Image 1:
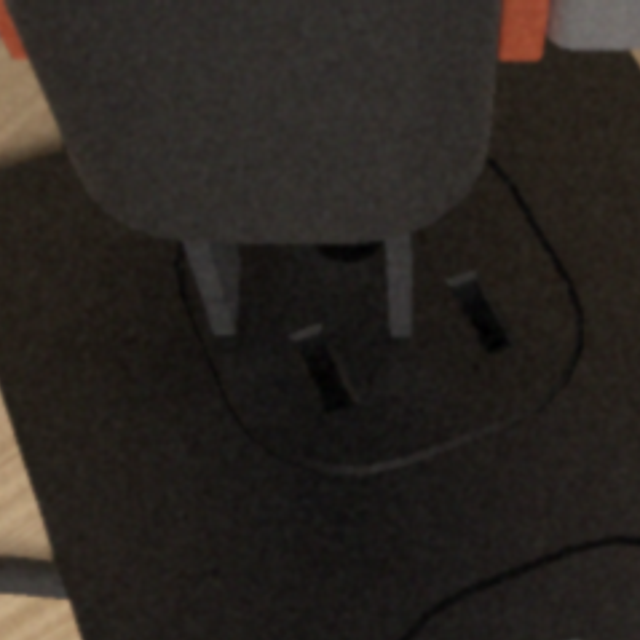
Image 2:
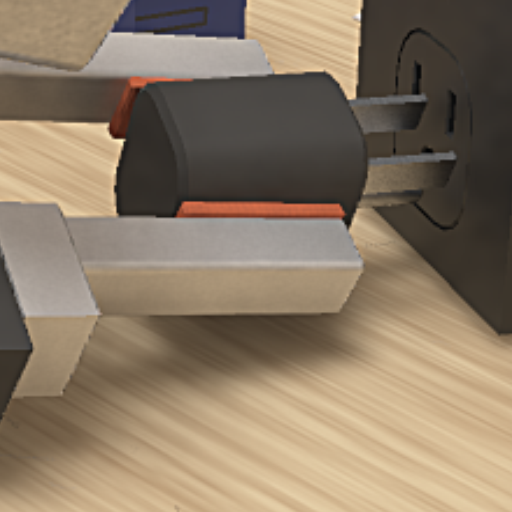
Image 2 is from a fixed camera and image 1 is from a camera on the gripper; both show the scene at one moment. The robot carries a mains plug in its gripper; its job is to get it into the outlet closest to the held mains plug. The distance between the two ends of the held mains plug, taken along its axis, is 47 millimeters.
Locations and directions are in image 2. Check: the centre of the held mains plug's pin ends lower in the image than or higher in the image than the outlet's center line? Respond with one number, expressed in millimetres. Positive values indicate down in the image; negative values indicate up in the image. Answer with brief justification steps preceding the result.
Leading end at (427, 162), outlet at (430, 129)
Gap along the axis ≈ 1.6 mm
Pushed straight in, it lands at (437, 161)
Its miss has a component of 32.6 px down in the image
Scale that way ≈ 6.31 px/mm
Offset = 32.6 / 6.31 = 5.2 mm
So: 5.2
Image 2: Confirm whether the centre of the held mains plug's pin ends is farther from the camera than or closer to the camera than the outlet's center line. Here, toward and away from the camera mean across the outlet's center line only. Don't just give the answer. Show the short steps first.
Image 2: leading end at (427, 162), outlet at (430, 129)
Image 1: leading end at (317, 243), outlet at (377, 288)
Let g be the gap along the axis, d the offset away from image 2's camera, and s the offset downward in image 2
s ≈ 5.2 mm
In image 2 it looks 1.1 mm out along the axis: 0.91 g + 0.42 d = 1.1
In image 1 it looks -4.2 mm across the axis (right is positive): 0.71 d - 0.7 s = -4.2
Solving: g = 1.6 mm, d = -0.8 mm
So: closer
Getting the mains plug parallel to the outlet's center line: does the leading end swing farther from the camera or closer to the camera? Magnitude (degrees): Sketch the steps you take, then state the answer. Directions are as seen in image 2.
If it were straight, the mains plug would be seen about 66° from end-on
It's seen about 63° from end-on
Its tail end leans 66 - 63 = 3° closer to the camera, so its leading end points farther from the camera
So: 3 degrees closer
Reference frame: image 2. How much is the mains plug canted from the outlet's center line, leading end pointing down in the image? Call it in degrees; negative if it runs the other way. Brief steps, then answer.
Leading end at (427, 162)
30 mm back along its center line: (252, 177)
If it were straight, that would be at (250, 185)
The difference has a component of 7.8 px up in the image
At about 6.53 px/mm, that's 7.8 / 6.53 = 1.2 mm
Its tail end leans asin(1.2 / 30) = 2° that way, so its leading end points down in the image
So: 2
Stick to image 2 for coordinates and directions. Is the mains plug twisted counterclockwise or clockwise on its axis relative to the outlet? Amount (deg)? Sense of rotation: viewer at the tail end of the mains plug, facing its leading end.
23 degrees clockwise
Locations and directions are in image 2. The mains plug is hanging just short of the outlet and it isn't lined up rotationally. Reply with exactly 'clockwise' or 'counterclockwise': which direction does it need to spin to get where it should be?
counterclockwise
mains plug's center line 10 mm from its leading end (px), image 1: (302, 140)
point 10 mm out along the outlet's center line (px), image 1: (370, 186)
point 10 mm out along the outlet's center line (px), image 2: (373, 136)
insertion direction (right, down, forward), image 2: [0.92, -0.14, 0.37]
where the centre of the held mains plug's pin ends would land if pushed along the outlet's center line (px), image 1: (319, 259)
